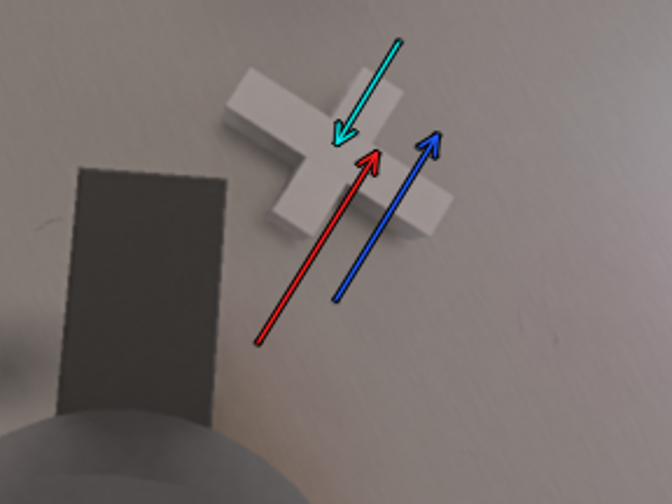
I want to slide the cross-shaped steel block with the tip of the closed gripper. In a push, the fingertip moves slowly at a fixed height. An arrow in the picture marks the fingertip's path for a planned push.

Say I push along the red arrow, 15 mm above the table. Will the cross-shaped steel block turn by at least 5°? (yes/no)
yes
